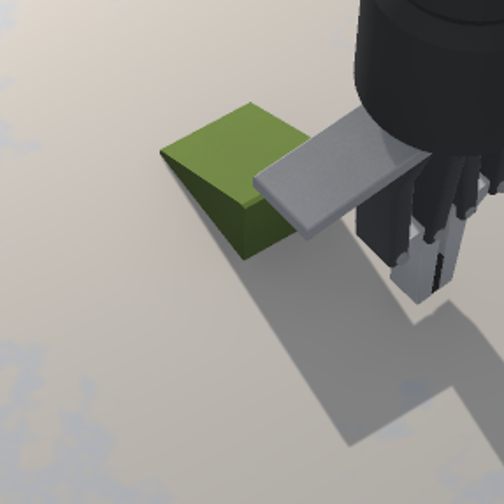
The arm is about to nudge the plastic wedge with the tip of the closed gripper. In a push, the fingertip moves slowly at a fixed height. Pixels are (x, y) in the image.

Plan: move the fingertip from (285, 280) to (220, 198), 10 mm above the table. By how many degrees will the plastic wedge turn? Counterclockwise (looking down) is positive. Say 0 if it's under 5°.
-30
